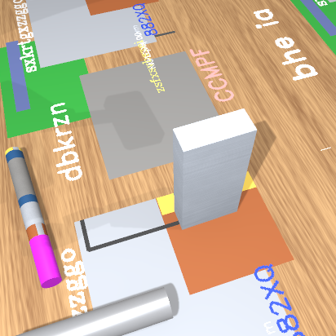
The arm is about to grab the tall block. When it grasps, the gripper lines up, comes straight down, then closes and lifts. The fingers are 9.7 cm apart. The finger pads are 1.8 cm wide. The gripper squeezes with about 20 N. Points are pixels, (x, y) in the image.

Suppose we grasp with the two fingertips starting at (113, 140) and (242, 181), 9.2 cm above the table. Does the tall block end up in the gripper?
No
